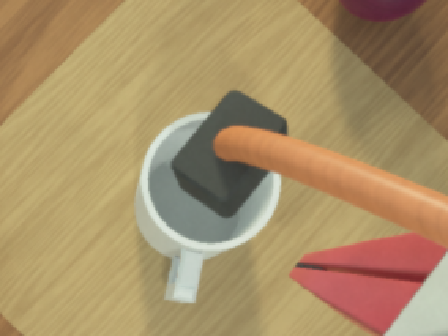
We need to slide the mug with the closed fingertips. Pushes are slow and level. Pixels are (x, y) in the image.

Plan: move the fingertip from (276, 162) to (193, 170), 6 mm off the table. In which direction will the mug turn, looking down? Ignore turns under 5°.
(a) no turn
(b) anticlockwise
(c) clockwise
b
